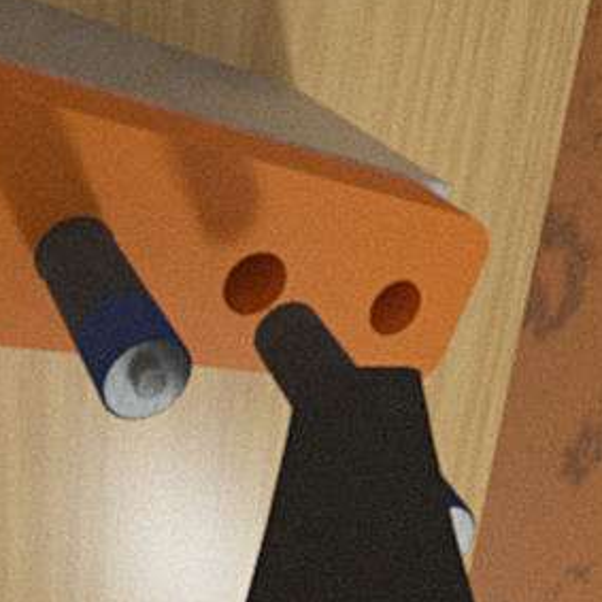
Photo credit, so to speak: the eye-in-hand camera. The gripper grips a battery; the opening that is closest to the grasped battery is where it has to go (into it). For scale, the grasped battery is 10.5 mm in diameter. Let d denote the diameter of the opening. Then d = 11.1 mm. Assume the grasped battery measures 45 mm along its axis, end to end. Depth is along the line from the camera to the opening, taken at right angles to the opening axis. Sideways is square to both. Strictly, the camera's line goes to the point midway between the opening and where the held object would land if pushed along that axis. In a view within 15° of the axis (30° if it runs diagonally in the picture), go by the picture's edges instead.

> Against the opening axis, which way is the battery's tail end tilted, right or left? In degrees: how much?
left, 4°
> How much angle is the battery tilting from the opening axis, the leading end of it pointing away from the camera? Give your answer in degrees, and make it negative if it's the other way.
3
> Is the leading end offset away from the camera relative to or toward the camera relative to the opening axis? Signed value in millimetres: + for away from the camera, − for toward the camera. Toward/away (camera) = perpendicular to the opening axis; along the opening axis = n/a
2.8
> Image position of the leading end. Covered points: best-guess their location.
(285, 331)
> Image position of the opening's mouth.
(255, 283)
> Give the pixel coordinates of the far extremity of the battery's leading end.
(302, 350)
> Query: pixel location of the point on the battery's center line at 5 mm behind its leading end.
(298, 349)
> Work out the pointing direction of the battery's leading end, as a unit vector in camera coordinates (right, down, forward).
[-0.44, -0.29, 0.85]
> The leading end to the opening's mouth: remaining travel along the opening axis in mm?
9.8 mm
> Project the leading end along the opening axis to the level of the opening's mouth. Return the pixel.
(258, 299)
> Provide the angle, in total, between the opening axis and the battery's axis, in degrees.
5°
